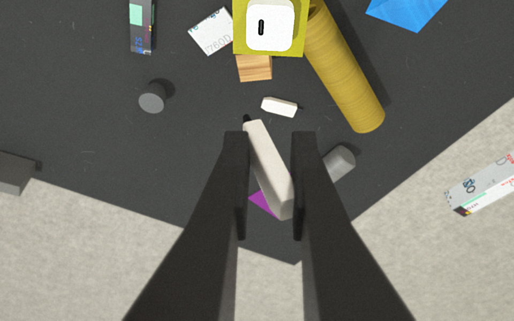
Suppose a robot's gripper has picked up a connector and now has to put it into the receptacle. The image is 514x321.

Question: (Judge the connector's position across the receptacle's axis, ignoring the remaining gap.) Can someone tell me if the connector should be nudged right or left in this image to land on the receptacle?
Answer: It should be nudged right.
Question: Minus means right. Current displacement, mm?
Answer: 3.8 mm
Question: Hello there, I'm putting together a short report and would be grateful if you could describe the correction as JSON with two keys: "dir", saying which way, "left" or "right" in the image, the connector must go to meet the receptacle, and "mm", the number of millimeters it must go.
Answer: {"dir": "right", "mm": 3.8}
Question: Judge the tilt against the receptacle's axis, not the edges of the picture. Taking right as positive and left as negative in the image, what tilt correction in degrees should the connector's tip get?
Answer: 20°
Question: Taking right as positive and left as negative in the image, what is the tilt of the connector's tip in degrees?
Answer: -20°
